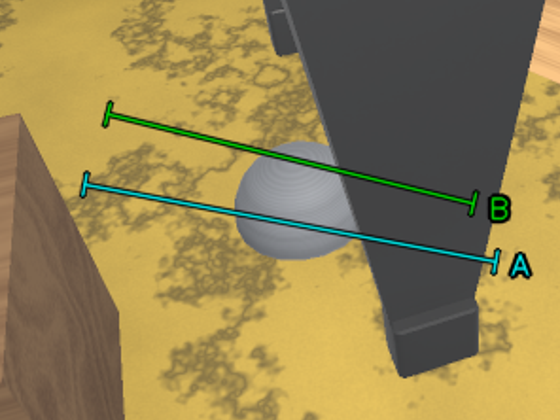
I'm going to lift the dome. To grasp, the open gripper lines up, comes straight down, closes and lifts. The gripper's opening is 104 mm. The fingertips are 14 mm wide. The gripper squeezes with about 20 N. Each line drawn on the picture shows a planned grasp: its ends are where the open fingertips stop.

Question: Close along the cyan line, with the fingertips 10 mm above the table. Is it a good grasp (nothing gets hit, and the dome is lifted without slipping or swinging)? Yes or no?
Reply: No
